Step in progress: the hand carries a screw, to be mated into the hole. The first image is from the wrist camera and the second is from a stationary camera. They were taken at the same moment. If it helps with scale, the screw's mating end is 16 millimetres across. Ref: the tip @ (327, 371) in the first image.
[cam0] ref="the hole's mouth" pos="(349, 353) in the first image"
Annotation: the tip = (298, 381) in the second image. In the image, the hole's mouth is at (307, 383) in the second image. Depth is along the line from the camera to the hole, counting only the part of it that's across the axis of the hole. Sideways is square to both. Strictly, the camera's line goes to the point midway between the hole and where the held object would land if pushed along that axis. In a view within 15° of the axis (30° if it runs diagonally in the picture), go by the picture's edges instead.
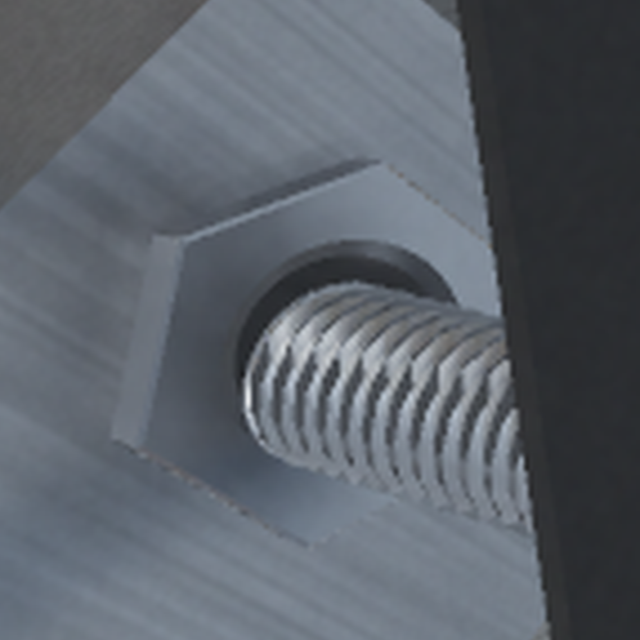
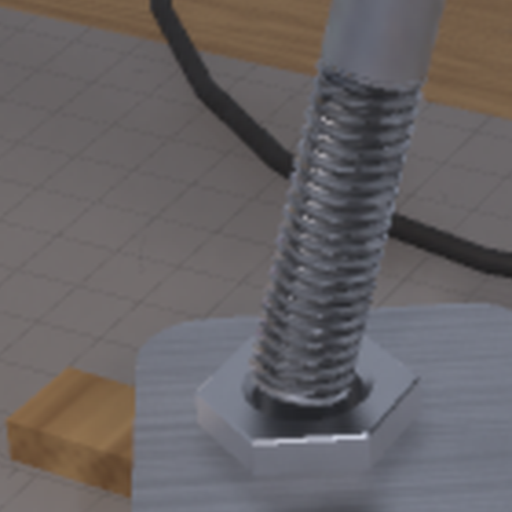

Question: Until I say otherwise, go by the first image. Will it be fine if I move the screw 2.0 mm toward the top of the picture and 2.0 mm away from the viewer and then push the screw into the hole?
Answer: Not yet. Tilt the screw's back end 16° toward the viewer, pivoting on its tip. Then make that move, and push it straight in.
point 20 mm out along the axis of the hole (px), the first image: (460, 385)
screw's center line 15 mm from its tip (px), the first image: (455, 407)
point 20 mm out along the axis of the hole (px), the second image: (299, 269)
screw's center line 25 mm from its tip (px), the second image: (333, 232)
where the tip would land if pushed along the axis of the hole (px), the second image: (299, 393)
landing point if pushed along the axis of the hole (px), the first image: (316, 368)

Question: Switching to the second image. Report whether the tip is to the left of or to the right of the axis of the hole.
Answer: left

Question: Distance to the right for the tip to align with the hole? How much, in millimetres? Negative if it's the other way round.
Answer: 1.4
